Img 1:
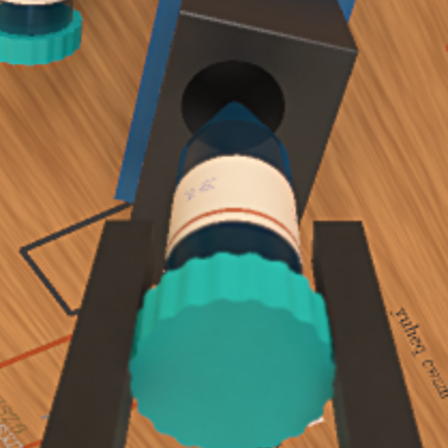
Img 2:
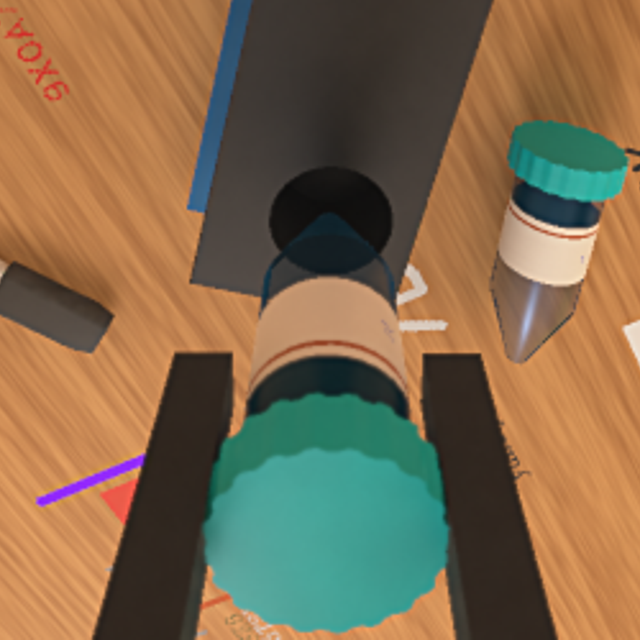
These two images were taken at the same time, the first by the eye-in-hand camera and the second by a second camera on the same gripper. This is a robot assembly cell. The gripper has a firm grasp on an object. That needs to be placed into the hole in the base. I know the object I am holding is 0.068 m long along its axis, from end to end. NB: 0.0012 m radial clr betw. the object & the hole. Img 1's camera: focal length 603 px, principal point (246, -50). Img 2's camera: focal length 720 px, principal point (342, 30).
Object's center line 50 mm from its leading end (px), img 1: (233, 277)
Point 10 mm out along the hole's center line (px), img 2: (331, 250)
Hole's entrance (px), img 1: (233, 107)
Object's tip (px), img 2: (329, 225)
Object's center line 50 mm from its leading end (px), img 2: (327, 422)

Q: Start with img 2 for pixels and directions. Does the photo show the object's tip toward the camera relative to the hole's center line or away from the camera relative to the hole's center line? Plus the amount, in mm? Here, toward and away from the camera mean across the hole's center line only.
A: Toward, 0.4 mm
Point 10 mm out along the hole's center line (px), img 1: (232, 130)

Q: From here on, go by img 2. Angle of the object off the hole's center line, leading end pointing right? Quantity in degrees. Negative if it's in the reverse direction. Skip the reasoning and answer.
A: 0

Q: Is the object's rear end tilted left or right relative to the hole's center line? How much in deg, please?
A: 0 degrees
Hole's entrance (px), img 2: (331, 222)
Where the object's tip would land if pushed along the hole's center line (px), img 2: (329, 220)
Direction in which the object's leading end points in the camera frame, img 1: [-0.01, -0.30, 0.95]
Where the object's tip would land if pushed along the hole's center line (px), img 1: (234, 108)
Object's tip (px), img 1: (234, 112)
